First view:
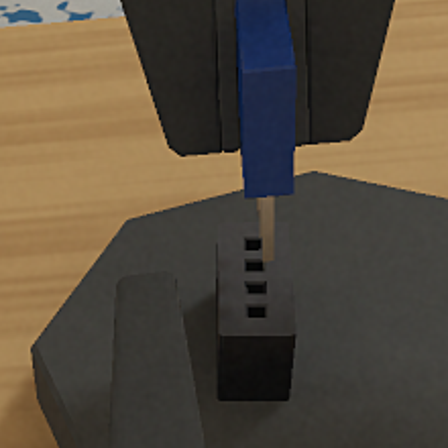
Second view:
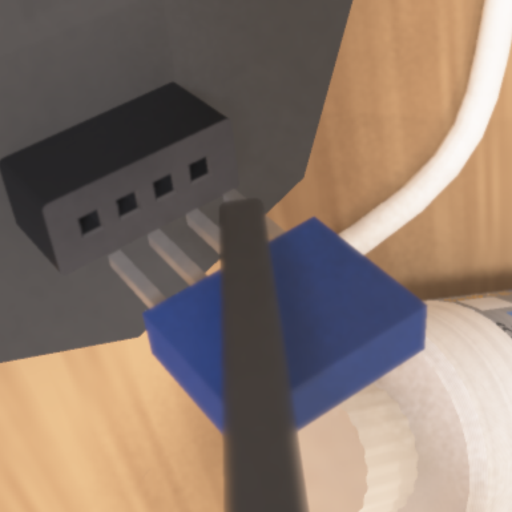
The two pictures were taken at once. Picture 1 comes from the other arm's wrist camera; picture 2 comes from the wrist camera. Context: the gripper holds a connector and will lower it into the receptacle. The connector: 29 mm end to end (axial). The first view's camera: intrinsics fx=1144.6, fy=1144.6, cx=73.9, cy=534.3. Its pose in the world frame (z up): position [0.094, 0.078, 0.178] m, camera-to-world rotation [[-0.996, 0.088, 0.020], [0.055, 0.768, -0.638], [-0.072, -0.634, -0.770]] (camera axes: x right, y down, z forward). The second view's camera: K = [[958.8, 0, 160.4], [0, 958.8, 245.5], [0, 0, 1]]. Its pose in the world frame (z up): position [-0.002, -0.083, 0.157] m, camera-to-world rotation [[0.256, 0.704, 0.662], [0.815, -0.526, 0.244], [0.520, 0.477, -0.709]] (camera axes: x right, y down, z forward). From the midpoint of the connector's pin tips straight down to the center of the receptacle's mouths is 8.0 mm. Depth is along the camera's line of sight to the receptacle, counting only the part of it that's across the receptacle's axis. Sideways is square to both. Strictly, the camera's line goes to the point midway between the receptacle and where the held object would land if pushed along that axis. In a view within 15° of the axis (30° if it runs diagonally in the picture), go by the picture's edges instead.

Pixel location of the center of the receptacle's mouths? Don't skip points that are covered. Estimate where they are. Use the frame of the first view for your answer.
[255, 276]
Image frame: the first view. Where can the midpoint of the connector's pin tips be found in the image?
[264, 223]
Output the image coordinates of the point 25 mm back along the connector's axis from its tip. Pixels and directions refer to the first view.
[263, 51]
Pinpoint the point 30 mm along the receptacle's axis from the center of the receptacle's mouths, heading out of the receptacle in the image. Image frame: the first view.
[267, 79]
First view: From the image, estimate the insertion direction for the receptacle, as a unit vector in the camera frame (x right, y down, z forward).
[0.07, 0.63, 0.77]
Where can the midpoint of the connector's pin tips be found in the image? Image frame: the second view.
[173, 226]
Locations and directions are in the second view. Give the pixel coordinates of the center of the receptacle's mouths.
[147, 196]
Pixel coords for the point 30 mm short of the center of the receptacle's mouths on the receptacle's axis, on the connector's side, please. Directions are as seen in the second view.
[306, 333]
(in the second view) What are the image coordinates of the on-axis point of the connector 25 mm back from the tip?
[315, 361]
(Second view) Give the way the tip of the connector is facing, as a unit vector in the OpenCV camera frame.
[-0.53, -0.52, 0.67]
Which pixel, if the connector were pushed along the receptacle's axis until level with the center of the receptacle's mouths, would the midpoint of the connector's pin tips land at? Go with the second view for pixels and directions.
[137, 194]
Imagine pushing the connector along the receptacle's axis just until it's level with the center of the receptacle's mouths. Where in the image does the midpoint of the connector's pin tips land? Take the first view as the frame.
[260, 270]
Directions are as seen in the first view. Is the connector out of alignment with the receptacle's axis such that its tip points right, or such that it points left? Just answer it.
Right
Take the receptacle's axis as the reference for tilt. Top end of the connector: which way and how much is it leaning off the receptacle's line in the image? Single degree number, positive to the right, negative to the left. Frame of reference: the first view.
-3°
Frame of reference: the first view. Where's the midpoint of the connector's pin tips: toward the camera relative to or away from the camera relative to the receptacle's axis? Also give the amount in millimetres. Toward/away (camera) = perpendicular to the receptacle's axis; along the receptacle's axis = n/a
Away, 1.3 mm
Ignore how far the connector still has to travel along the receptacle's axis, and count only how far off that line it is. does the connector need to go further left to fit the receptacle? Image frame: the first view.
yes
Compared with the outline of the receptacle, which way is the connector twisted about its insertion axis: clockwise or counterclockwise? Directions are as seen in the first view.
It's twisted counterclockwise.
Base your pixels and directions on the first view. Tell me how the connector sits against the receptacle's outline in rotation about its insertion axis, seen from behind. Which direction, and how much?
Counterclockwise, 2 degrees
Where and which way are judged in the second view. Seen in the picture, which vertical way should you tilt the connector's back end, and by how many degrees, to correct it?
Up, 2°
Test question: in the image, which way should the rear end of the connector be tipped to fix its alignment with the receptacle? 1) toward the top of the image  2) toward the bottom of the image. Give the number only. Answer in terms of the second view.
1
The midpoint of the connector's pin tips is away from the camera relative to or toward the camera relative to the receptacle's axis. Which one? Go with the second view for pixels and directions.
Toward
